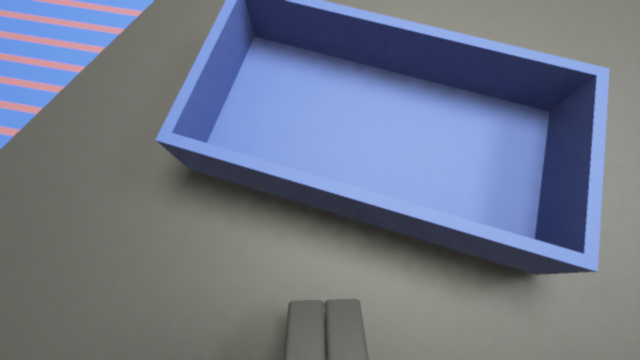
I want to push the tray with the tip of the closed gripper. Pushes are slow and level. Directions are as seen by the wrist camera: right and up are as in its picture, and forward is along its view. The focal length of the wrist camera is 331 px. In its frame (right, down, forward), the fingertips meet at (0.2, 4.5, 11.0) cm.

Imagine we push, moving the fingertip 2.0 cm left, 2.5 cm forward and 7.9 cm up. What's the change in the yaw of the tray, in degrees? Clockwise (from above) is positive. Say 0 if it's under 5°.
30

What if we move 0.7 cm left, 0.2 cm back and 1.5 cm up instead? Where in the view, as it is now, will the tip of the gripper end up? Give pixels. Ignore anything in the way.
(304, 270)

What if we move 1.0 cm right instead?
(353, 314)
